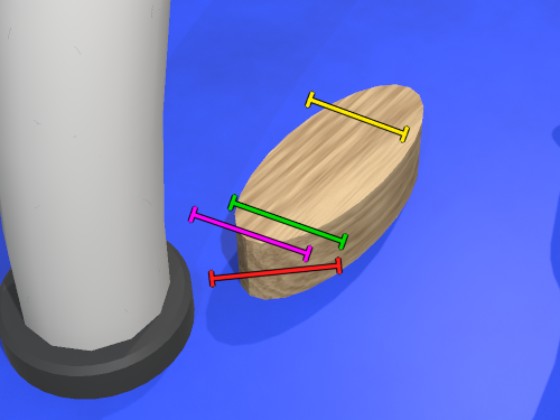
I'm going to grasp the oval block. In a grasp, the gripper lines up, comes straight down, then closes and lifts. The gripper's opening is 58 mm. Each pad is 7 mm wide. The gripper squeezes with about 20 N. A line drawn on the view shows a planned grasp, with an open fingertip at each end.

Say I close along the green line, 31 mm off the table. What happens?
It's held firmly, and lifts cleanly.
